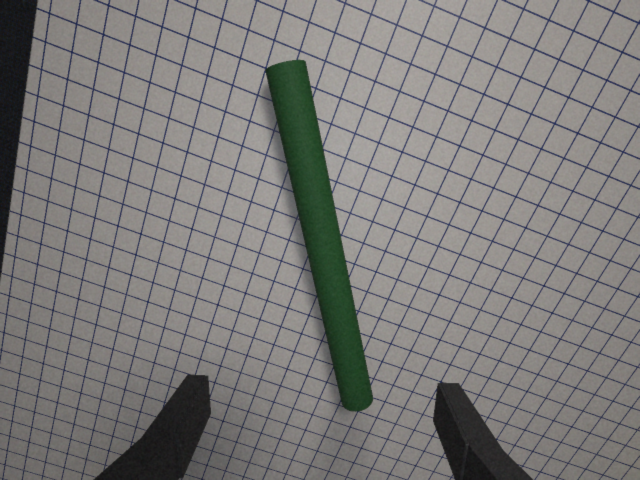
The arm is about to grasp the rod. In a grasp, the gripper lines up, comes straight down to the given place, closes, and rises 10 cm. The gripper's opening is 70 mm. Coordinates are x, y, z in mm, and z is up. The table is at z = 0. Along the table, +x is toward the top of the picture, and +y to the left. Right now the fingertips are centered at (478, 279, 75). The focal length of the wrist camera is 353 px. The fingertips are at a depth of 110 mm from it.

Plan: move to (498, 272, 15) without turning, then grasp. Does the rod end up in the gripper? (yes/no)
no
